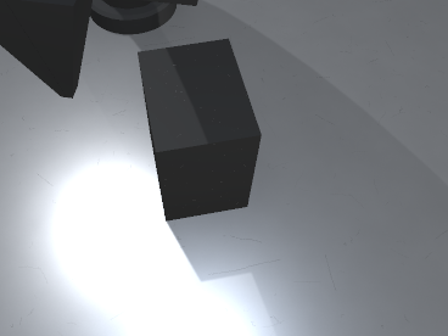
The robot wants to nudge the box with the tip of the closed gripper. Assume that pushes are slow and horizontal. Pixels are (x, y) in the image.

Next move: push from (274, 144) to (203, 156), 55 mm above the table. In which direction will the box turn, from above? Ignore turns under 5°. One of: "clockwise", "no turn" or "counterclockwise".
clockwise
